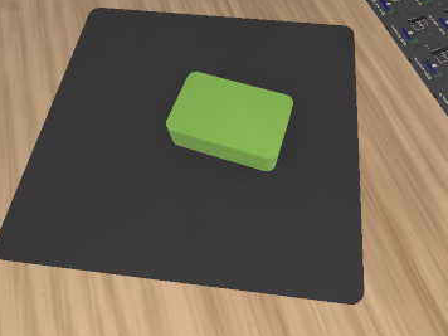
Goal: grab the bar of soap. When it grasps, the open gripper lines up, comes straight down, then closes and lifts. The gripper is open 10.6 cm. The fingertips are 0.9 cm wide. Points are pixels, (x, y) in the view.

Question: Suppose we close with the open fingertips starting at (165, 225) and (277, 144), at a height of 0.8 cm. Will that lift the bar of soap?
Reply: No.
